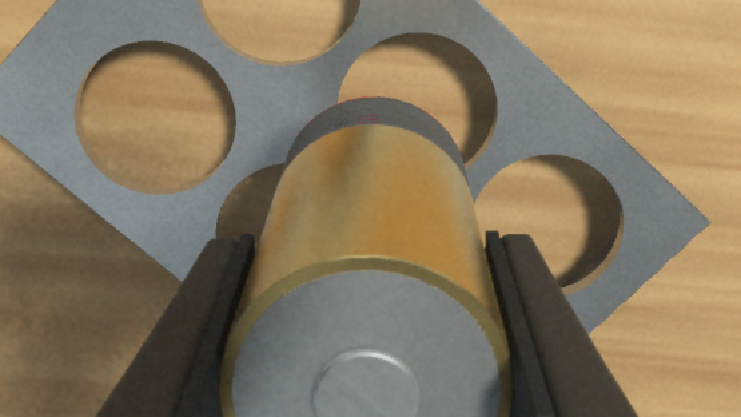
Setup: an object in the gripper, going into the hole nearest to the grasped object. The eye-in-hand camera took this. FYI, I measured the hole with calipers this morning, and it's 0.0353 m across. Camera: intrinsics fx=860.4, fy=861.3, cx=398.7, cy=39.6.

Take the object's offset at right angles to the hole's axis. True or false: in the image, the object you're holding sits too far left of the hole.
True
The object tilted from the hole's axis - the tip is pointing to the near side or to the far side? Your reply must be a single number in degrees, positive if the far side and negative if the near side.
0
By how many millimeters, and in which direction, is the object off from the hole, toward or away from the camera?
2 mm away from the camera
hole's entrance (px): (417, 110)
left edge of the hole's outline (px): (337, 114)
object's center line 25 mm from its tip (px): (371, 246)
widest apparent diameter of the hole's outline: 160 px
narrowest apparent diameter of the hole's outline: 153 px
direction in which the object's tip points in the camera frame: [-0.01, -0.22, 0.98]
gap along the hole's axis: 35 mm
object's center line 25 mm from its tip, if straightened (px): (372, 246)
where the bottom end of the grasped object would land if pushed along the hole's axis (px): (376, 122)
